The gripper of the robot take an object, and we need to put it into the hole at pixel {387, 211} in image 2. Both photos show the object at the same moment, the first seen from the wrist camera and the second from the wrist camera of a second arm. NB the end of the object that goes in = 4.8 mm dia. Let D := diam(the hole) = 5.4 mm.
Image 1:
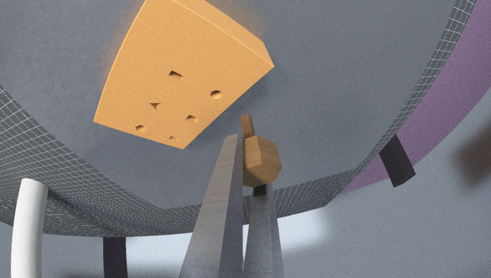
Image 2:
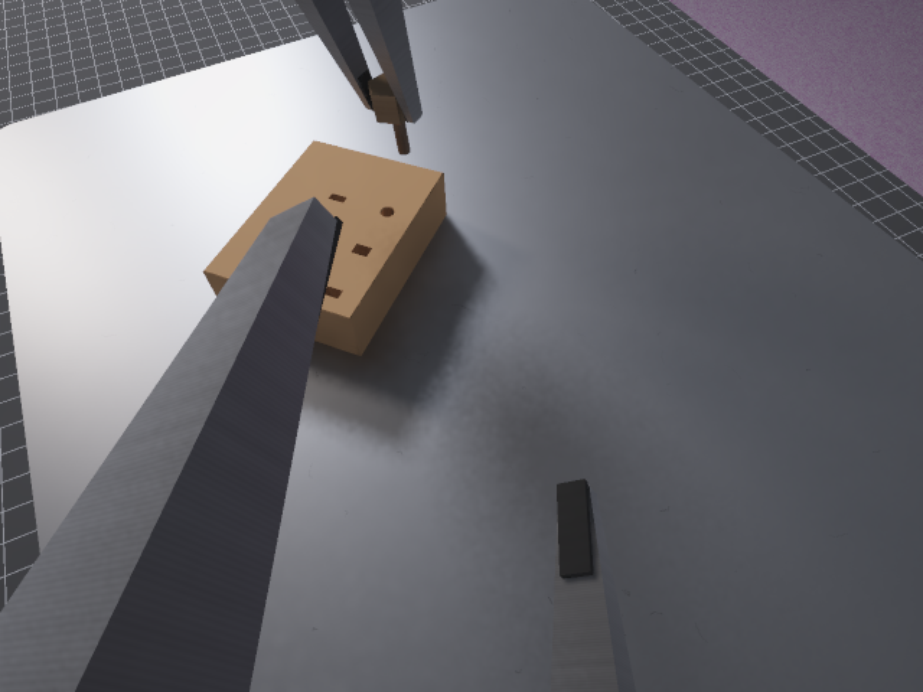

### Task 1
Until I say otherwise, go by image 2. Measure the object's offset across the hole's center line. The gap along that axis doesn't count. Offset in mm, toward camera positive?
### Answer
-7.7 mm

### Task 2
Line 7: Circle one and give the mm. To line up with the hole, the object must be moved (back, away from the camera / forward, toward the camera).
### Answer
Forward, toward the camera, 7.7 mm

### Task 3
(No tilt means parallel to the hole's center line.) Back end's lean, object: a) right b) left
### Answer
b

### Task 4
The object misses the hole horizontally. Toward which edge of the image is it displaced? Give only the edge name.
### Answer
right

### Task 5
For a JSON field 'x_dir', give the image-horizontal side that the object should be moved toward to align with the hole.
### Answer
left

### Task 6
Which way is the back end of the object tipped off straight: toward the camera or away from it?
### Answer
The back end is tipped away from the camera.
